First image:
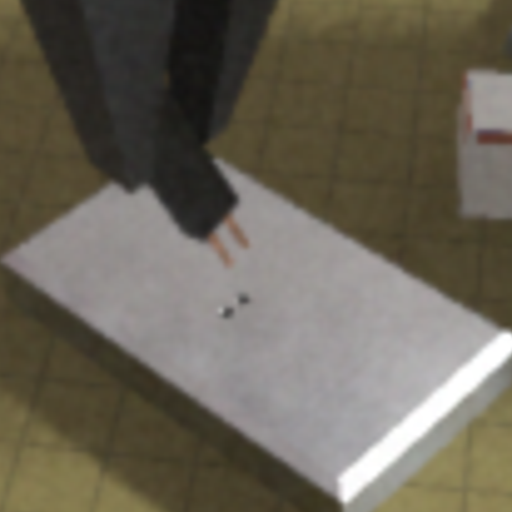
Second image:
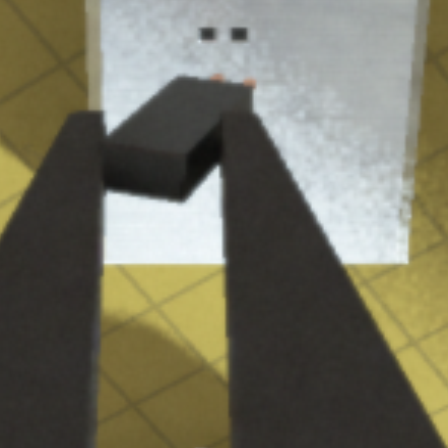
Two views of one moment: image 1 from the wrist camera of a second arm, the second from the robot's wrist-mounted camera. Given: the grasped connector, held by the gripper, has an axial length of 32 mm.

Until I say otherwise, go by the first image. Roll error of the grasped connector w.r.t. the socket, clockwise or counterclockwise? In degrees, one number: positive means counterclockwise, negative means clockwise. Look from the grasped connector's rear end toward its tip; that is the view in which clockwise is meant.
0
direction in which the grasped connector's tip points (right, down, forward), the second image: [0.31, -0.12, 0.94]
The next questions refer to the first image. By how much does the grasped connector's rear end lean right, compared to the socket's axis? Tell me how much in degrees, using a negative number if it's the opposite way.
-25
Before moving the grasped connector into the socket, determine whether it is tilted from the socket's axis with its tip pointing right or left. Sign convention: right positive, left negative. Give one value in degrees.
+25
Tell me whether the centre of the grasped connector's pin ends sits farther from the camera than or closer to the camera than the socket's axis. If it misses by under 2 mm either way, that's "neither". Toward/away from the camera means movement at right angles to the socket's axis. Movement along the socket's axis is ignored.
neither
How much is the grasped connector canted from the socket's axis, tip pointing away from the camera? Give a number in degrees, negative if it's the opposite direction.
+1
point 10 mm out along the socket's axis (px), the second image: (226, 86)
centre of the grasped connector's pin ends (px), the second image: (235, 81)
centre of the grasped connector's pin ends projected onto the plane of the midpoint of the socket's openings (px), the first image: (239, 301)
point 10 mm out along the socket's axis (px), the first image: (233, 253)
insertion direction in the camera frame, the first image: [0.03, 0.74, 0.67]
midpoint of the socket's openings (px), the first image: (234, 305)
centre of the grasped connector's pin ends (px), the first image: (238, 255)
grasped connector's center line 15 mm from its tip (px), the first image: (188, 183)
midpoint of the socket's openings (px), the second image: (223, 35)
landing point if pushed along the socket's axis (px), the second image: (232, 35)
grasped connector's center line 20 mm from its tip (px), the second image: (179, 135)
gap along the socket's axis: 9.0 mm
